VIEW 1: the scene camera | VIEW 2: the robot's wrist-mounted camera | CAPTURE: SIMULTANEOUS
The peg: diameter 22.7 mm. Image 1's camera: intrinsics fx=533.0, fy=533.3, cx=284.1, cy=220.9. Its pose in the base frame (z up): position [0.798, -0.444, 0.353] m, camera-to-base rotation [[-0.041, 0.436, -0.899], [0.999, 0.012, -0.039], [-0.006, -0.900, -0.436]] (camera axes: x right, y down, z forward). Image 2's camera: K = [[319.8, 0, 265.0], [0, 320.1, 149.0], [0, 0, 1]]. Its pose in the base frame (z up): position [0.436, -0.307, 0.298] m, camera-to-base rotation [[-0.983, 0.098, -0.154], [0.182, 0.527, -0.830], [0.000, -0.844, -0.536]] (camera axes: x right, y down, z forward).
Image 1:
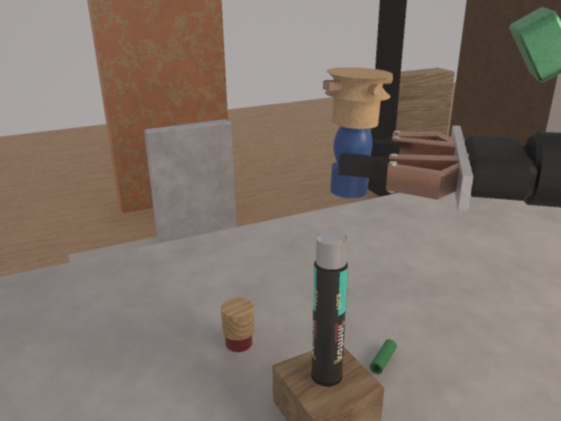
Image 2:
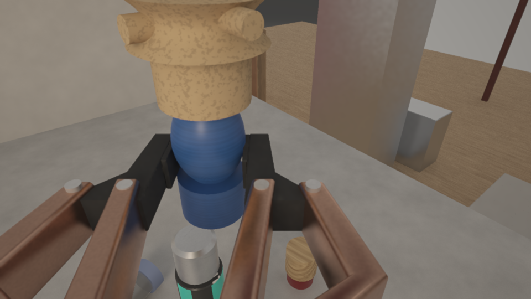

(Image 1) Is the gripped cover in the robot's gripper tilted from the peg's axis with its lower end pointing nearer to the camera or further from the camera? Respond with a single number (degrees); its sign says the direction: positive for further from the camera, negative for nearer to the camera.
-1.4

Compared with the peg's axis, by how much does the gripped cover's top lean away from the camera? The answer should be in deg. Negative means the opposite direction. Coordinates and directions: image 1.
1.4

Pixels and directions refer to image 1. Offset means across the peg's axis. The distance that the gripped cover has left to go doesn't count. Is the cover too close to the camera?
No.

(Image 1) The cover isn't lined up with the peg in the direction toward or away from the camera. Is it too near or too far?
Too far

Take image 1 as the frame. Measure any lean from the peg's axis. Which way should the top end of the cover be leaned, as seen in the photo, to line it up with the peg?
Left

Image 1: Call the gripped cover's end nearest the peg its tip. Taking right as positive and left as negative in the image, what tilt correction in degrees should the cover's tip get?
2.3°
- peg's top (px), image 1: [331, 235]
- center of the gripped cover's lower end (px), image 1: [348, 191]
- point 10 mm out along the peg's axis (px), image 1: [332, 222]
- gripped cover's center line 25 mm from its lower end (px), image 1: [351, 158]
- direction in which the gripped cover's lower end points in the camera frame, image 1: [-0.04, 0.91, 0.42]
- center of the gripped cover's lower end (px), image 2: [214, 205]
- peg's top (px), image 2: [193, 237]
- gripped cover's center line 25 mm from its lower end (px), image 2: [210, 159]
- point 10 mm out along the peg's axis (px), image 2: [191, 223]
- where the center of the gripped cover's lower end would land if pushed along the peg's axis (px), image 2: [219, 251]
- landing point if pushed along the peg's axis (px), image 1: [346, 227]

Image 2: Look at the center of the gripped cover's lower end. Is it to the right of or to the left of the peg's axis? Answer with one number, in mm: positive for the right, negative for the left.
11.5
